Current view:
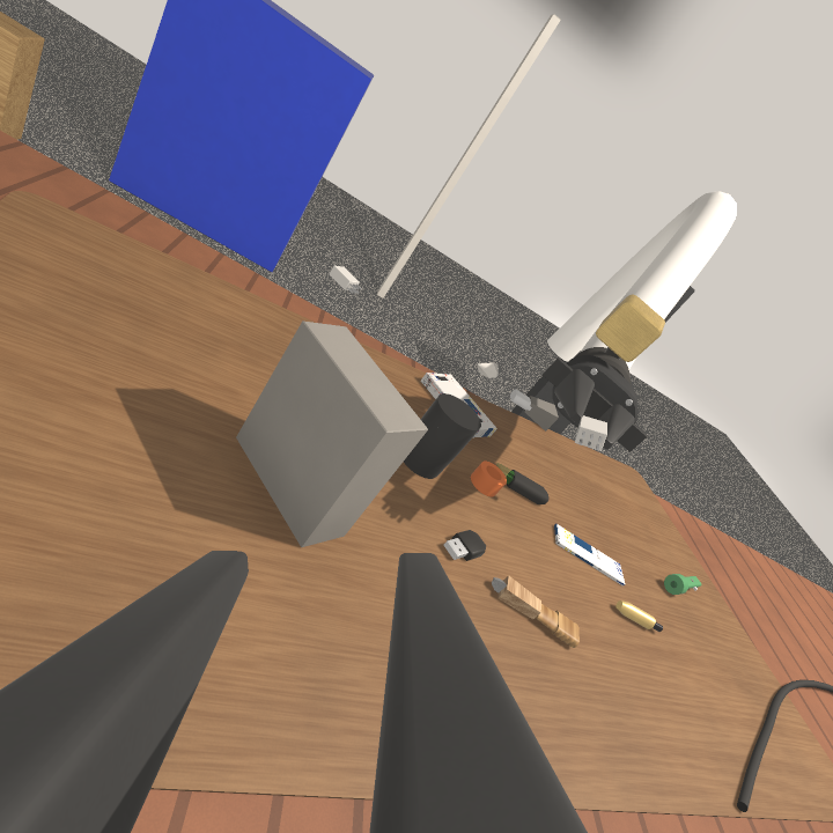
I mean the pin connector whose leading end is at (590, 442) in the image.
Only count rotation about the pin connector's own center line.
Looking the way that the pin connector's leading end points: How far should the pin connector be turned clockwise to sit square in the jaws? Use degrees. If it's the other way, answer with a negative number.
-26
